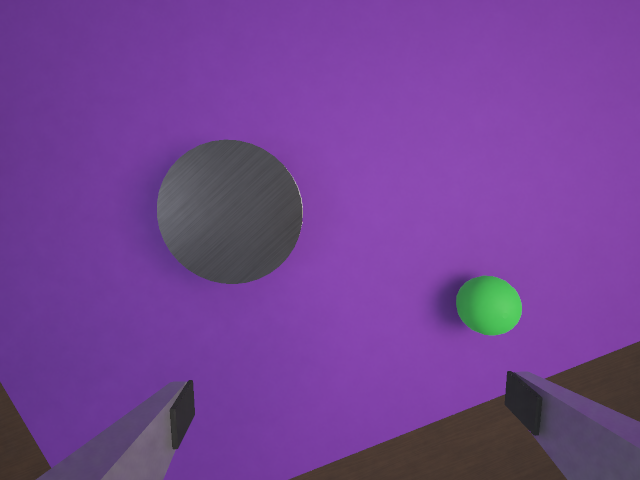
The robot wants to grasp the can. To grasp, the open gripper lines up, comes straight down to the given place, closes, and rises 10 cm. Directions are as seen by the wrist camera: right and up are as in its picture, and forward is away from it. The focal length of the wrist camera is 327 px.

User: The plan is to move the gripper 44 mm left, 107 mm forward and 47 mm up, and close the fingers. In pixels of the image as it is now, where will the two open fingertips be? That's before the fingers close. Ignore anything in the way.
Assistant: (190, 248) and (349, 246)

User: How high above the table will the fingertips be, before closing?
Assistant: 14 mm

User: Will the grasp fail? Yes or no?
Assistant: Yes

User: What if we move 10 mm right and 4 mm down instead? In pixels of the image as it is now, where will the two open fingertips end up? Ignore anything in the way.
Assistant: (223, 408) and (533, 398)

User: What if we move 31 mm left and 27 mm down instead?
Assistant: (98, 479) and (413, 466)
